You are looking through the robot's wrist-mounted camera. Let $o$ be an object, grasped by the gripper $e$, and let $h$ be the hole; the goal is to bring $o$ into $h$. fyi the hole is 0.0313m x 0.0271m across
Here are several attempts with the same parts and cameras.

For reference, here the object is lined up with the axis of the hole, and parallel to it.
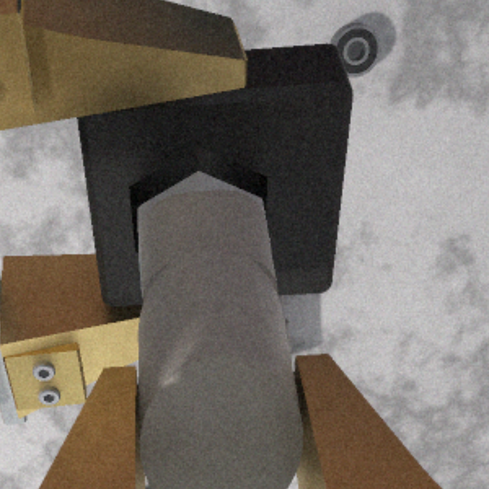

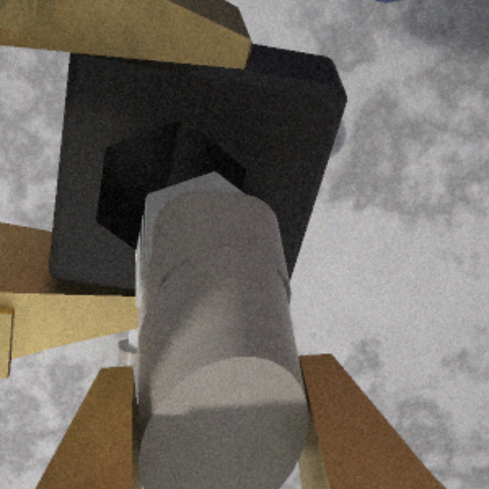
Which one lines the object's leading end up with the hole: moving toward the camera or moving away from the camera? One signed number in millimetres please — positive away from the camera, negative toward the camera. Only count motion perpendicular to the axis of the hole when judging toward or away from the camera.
-6.7

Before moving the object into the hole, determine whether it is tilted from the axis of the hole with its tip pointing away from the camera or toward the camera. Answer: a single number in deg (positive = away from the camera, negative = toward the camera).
-7

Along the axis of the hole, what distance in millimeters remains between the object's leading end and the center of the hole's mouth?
1.6 mm
